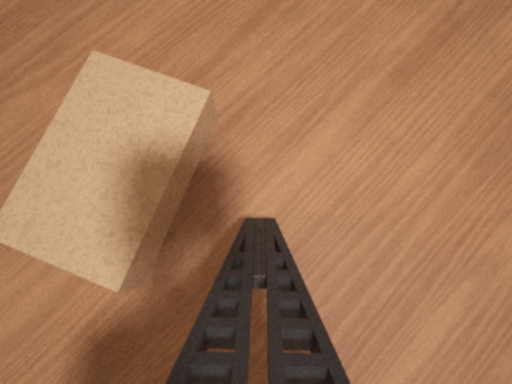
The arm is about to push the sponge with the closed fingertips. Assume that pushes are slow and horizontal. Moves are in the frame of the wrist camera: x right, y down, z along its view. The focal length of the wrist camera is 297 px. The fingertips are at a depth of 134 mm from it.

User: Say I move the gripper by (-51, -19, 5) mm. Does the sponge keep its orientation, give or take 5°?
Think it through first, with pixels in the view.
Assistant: The push goes from (260, 222) to (150, 182).
In the view, it goes mostly left.
The center of mass is at (118, 168).
The push's line passes through the center of mass.
Pushing left, through the center of mass, slides it with almost no turn.
Answer: Yes

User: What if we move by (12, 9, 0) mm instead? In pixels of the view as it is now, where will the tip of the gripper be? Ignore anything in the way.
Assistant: (285, 242)

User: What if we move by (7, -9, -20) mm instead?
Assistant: (279, 206)

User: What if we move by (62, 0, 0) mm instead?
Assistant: (398, 222)
